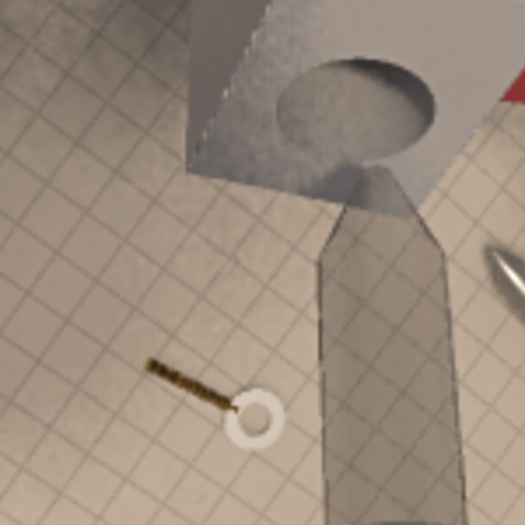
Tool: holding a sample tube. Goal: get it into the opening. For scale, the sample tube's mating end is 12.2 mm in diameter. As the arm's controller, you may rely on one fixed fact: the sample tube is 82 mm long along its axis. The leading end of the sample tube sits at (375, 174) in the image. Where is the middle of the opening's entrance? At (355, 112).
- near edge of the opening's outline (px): (352, 58)
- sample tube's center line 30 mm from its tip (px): (391, 442)
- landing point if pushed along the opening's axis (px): (372, 123)

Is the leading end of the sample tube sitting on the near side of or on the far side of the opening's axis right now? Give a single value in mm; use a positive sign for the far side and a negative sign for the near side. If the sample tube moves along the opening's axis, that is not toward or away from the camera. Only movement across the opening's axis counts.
1.8

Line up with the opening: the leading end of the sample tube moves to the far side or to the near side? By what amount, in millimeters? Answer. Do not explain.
near side, 1.8 mm

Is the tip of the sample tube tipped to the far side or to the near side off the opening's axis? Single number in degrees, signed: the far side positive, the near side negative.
0
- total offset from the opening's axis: 2.4 mm
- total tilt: 0°
